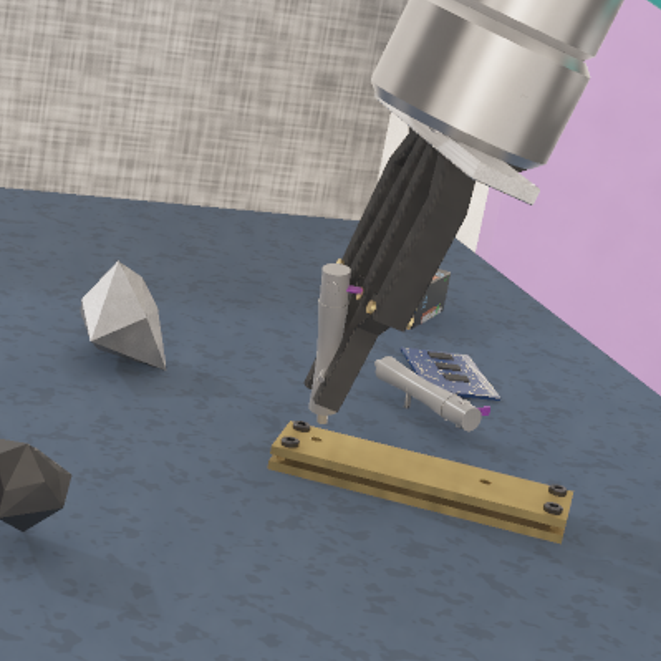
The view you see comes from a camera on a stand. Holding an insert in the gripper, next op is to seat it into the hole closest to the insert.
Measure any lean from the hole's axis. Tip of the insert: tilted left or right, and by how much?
Right by 4.6°
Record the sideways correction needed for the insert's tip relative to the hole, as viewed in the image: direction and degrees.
Left, 4.6°
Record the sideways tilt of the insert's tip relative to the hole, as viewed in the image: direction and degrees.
Right, 4.6°
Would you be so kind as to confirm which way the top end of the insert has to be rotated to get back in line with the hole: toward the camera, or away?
Away
